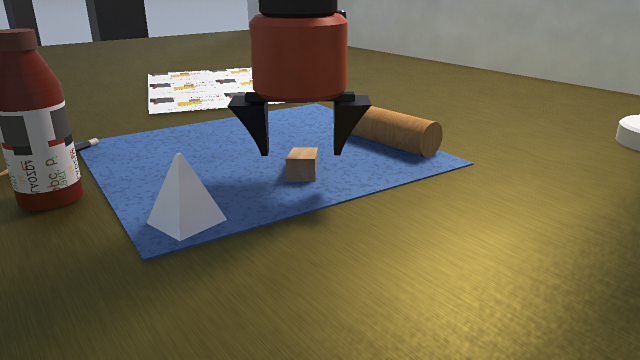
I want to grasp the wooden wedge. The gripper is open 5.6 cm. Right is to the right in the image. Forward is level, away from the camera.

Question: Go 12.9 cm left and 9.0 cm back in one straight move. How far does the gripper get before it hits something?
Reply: About 7.1 cm
